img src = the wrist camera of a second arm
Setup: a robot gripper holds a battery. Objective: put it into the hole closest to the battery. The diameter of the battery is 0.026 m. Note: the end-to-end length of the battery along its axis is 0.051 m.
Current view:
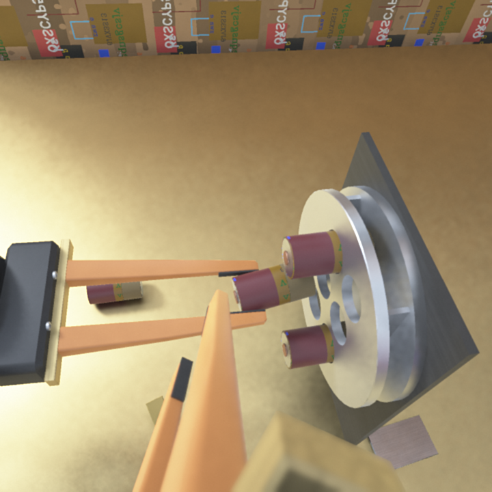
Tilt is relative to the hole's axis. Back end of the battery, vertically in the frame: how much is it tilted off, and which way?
8°, down
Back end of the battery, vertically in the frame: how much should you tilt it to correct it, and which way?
8°, up
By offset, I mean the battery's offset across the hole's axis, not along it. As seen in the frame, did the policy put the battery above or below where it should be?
Above
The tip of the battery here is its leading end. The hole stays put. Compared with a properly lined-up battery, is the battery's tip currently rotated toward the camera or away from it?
The tip is rotated 3° toward the camera.
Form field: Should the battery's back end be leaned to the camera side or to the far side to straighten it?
The back end should be leaned 3° to the camera side.
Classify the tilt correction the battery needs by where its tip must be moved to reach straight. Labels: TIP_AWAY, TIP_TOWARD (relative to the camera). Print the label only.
TIP_AWAY
